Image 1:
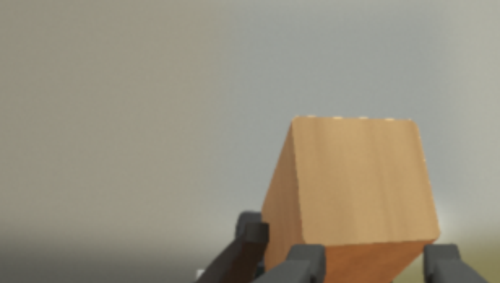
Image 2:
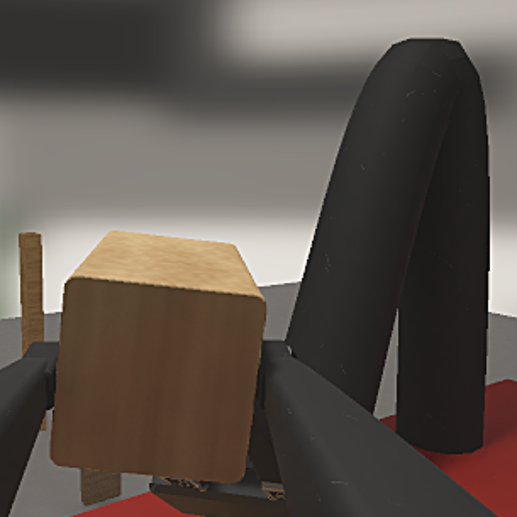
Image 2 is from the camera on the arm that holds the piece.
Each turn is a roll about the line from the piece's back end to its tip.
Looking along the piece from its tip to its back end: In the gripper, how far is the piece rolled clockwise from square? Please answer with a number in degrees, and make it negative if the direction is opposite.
-7
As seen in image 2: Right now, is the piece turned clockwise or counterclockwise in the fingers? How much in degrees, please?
7° clockwise
